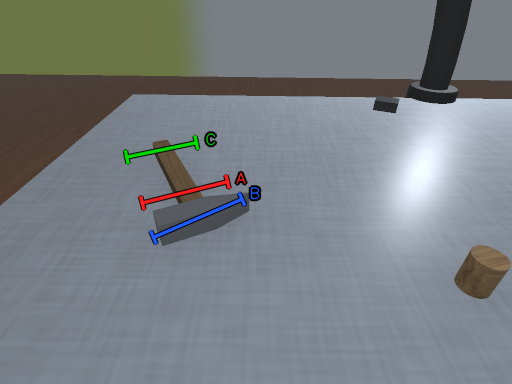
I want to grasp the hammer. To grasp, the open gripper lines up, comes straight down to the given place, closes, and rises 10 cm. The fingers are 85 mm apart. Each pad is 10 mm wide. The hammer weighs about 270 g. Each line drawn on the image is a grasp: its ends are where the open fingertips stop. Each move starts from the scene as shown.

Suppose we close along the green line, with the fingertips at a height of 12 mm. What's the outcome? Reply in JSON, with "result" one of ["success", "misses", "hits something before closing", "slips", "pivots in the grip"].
{"result": "pivots in the grip"}

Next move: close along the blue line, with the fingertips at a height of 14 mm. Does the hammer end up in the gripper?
No
